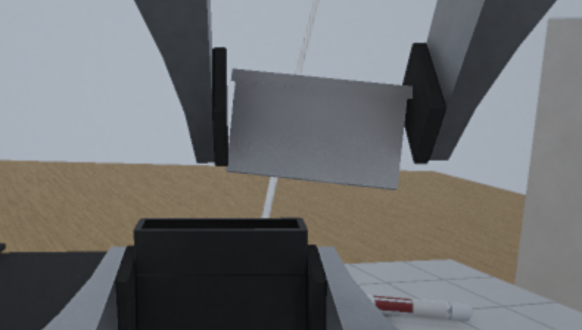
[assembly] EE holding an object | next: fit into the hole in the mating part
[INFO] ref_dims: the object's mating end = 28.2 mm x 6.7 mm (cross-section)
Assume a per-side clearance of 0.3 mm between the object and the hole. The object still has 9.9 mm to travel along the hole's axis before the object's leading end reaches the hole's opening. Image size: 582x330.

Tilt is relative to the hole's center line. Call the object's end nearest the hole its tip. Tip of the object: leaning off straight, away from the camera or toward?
Toward
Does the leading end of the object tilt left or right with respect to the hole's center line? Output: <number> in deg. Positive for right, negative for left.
-6.7
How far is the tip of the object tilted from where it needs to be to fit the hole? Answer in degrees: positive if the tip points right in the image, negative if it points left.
-6.7°
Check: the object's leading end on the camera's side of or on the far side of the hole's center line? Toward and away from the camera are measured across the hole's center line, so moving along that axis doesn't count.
camera's side
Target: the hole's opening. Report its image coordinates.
(220, 223)
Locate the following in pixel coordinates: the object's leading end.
(308, 178)
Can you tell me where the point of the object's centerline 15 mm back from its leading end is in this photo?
(317, 91)
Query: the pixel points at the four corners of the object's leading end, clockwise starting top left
(226, 167), (387, 185), (397, 190), (226, 172)
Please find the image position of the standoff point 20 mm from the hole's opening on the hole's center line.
(218, 116)
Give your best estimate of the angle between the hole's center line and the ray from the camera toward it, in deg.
76.5 deg
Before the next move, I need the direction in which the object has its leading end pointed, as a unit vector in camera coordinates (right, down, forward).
[-0.10, 0.99, 0.01]
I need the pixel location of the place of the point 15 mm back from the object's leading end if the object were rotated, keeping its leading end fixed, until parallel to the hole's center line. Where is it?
(307, 91)
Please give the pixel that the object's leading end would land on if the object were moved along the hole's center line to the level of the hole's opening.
(309, 236)
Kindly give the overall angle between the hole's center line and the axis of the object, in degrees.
7.3 deg
